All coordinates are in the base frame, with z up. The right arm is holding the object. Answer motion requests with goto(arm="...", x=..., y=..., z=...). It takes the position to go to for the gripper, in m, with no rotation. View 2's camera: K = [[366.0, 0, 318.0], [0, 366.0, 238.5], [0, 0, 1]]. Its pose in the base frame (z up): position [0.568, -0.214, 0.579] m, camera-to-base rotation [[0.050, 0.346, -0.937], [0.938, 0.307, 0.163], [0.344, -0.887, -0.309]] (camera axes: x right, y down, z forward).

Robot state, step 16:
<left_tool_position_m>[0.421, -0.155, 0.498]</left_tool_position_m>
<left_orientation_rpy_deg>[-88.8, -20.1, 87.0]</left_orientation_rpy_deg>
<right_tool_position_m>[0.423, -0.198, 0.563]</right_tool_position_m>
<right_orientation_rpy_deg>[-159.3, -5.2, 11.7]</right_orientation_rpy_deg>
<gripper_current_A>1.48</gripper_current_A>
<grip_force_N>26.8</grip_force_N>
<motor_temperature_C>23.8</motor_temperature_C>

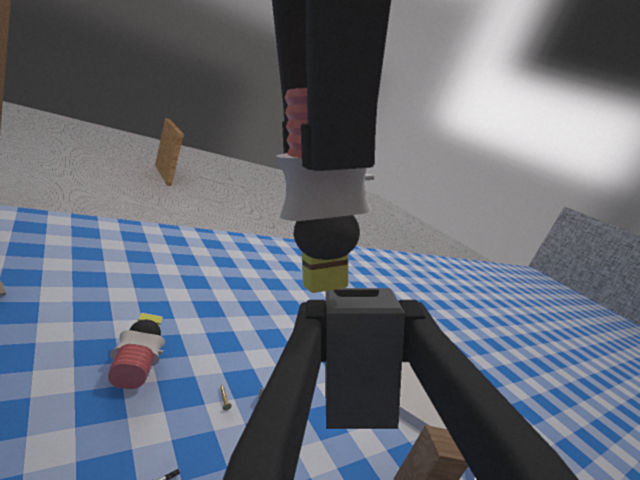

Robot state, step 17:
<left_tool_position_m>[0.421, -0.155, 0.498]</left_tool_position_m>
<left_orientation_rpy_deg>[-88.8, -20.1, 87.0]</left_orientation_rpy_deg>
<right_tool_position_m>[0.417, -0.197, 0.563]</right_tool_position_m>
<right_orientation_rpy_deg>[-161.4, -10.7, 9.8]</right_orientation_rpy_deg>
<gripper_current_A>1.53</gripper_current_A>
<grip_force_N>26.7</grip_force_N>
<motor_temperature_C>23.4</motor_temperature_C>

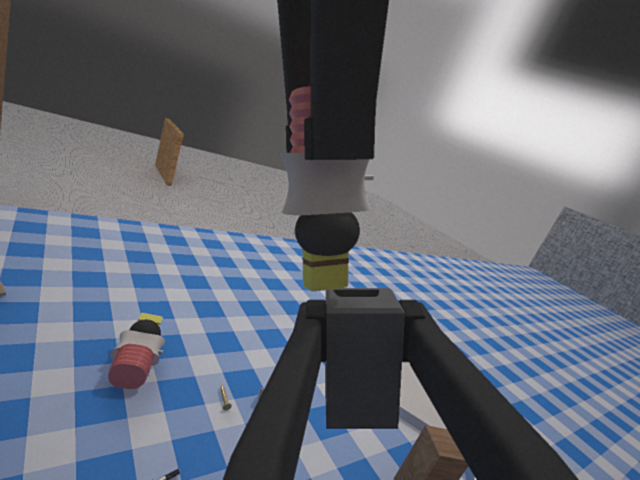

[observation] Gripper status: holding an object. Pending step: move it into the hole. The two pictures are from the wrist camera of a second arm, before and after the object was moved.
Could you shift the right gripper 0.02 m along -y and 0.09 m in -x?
goto(arm="right", x=0.327, y=-0.217, z=0.563)
